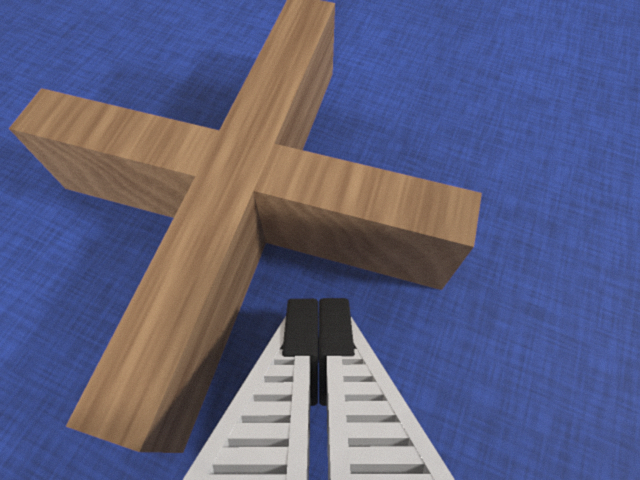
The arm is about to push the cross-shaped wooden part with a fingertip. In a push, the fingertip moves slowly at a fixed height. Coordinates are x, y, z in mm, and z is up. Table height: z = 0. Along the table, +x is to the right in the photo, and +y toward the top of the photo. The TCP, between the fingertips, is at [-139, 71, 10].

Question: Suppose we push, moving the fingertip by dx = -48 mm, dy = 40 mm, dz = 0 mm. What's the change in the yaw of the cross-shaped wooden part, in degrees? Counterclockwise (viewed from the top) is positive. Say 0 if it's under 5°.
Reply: -30
